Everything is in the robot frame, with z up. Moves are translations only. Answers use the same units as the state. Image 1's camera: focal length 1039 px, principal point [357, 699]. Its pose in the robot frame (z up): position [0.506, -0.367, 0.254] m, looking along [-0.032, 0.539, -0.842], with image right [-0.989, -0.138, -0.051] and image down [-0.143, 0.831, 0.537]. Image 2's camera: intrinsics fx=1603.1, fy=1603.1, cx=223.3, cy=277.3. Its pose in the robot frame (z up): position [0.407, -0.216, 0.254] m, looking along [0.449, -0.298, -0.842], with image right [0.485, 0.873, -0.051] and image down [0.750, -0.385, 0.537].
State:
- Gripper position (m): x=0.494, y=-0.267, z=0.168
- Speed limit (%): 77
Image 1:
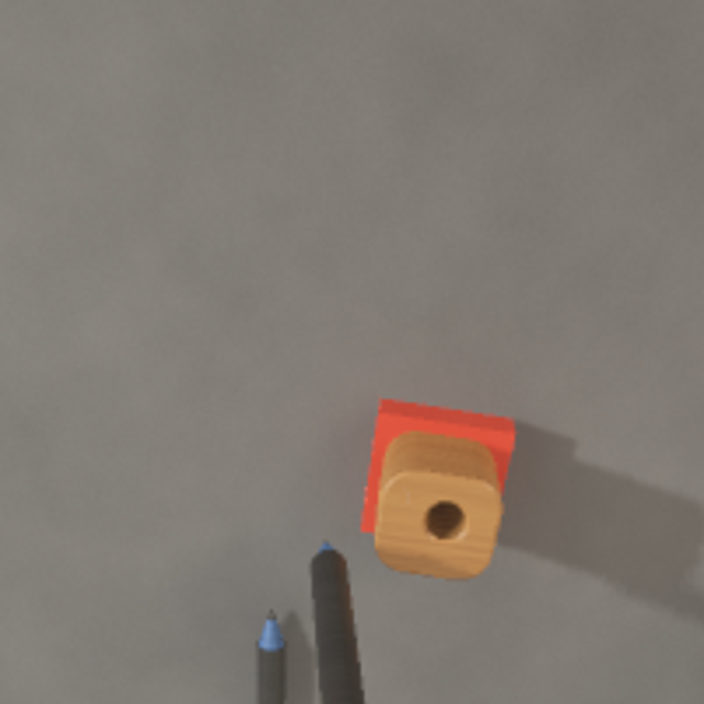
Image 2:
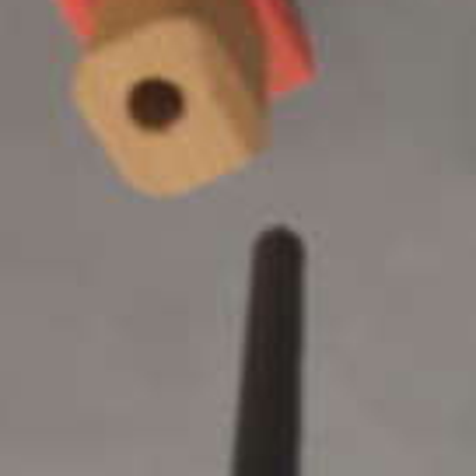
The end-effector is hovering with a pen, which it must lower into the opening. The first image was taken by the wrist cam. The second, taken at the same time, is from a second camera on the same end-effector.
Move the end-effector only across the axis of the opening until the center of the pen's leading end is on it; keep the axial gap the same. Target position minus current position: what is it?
x=-0.024, y=-0.007, z=0.000
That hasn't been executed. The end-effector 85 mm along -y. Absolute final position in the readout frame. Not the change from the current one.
x=0.494, y=-0.352, z=0.168
